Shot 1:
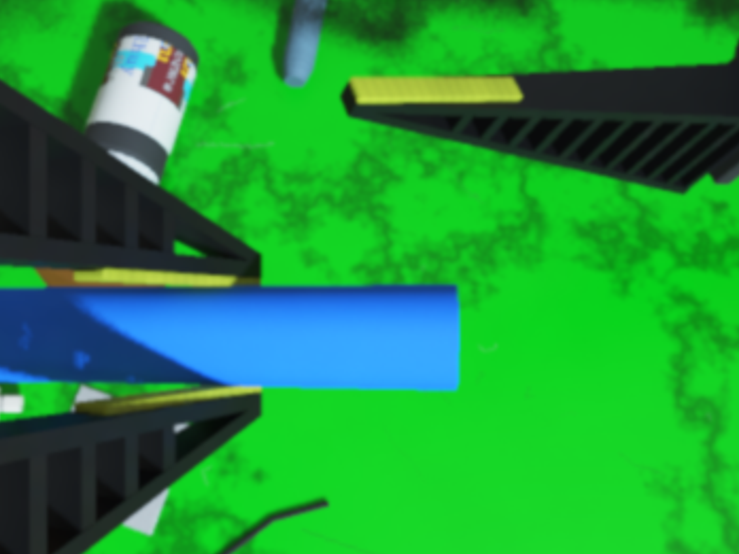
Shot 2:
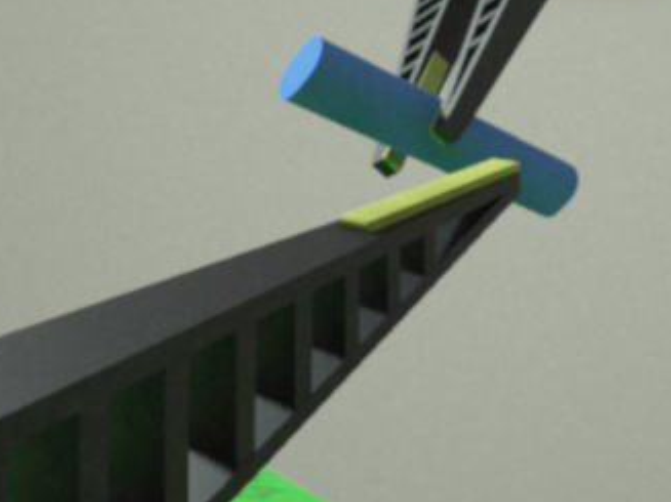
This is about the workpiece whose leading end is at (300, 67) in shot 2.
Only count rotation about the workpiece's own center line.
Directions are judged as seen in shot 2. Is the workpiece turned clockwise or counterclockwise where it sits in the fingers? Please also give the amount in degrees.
counterclockwise, 25.5°
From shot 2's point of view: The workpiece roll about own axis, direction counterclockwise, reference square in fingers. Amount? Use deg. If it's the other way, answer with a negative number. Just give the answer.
25.5
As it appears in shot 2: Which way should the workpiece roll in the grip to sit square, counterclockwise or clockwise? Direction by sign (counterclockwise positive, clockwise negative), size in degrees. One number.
-25.5
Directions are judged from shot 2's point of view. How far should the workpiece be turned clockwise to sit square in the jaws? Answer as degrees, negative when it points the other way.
25.5
